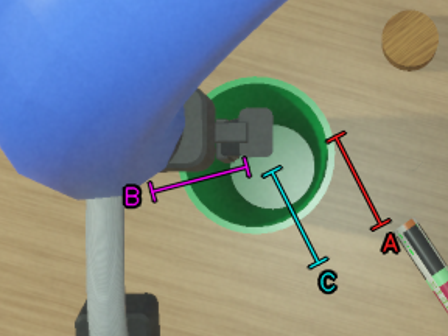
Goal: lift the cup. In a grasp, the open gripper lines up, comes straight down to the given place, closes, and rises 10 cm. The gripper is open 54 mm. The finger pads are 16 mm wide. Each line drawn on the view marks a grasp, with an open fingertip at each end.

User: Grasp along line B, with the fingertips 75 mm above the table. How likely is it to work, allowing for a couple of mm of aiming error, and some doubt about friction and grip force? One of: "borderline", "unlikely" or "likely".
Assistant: likely
